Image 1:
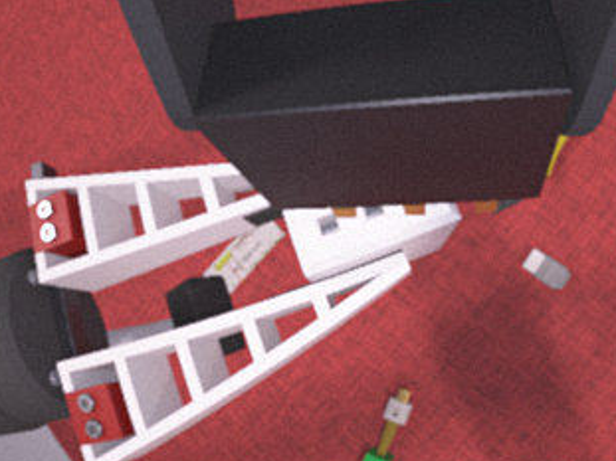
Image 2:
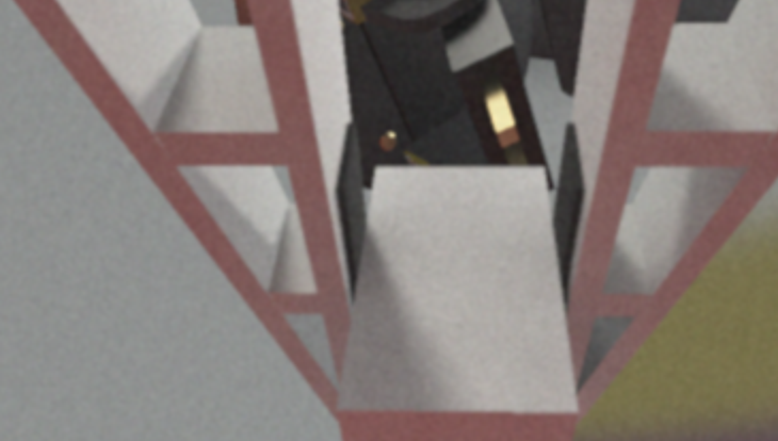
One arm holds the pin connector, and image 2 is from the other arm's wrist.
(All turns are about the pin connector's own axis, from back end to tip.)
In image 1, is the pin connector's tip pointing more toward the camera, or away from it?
away
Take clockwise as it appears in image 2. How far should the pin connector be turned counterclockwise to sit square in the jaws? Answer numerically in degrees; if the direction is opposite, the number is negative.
0
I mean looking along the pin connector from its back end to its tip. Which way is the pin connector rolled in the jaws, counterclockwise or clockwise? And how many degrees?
0°
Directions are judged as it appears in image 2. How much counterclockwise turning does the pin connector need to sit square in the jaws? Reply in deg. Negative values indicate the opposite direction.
0
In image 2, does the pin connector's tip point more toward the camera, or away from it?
toward
